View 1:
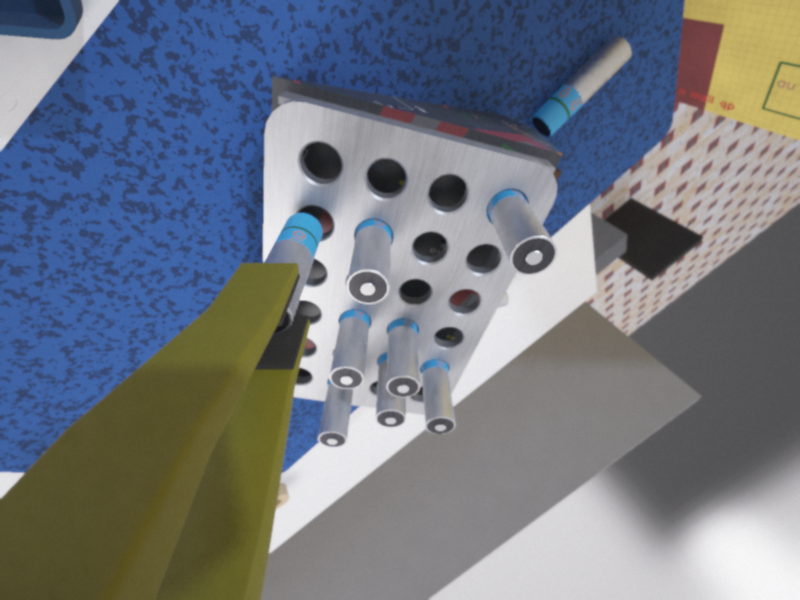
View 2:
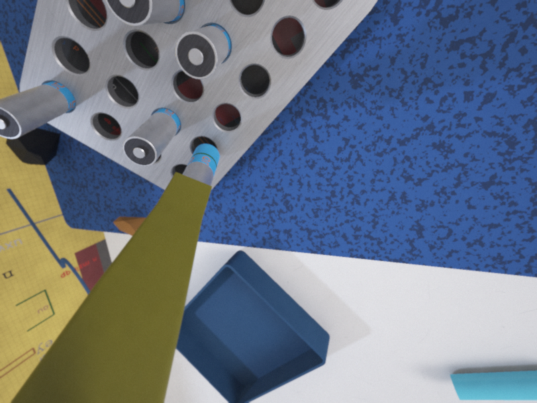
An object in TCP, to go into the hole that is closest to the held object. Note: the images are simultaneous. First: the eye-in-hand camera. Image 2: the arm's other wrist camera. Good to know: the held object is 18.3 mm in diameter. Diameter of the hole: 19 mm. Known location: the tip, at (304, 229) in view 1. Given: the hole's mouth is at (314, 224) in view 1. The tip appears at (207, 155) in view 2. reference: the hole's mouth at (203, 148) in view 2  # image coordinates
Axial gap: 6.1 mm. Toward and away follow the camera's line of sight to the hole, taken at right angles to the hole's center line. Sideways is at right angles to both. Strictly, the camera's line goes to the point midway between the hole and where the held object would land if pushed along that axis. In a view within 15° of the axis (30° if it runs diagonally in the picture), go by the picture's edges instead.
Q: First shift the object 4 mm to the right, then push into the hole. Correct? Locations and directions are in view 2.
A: No. That move goes the wrong way. Shift the object 4 mm to the left. Then slide it straight in.
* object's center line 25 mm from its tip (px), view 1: (292, 256)
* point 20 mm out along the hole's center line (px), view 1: (306, 243)
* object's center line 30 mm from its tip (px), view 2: (198, 177)
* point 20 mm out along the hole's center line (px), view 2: (197, 162)
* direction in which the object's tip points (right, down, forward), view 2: [0.00, -0.62, 0.78]
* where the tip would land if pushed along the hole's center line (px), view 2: (208, 151)
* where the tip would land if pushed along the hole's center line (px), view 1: (306, 224)
